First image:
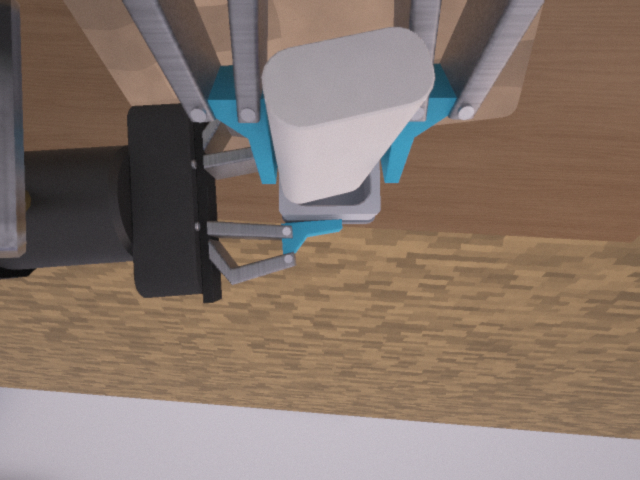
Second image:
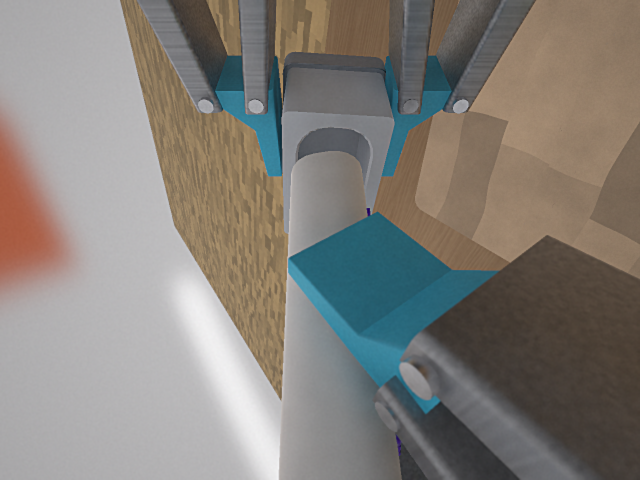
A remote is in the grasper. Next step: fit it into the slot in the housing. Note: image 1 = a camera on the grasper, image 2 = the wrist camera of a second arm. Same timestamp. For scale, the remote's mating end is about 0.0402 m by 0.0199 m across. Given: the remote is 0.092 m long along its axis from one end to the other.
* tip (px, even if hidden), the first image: (321, 178)
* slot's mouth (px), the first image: (329, 183)
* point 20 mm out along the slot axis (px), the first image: (330, 173)
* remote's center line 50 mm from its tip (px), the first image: (331, 141)
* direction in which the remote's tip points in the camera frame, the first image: [-0.06, 0.08, 0.99]
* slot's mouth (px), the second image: (331, 185)
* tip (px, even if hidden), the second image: (332, 201)
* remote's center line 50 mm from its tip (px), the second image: (341, 365)
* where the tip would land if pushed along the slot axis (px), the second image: (331, 175)
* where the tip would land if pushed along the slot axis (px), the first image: (321, 183)
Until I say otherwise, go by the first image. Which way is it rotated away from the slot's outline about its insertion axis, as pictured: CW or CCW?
CCW
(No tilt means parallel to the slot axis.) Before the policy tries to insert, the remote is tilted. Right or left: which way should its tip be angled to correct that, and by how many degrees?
Right, 4 degrees
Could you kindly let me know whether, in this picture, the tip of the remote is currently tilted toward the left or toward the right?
The tip is tilted toward the left.
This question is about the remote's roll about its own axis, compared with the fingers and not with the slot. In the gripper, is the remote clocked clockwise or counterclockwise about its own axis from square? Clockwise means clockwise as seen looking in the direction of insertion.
counterclockwise
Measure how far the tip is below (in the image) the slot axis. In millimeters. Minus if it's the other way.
0
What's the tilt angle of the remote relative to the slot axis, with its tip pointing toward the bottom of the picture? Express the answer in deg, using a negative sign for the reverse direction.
1
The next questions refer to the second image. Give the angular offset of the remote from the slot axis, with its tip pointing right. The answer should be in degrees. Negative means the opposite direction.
-1
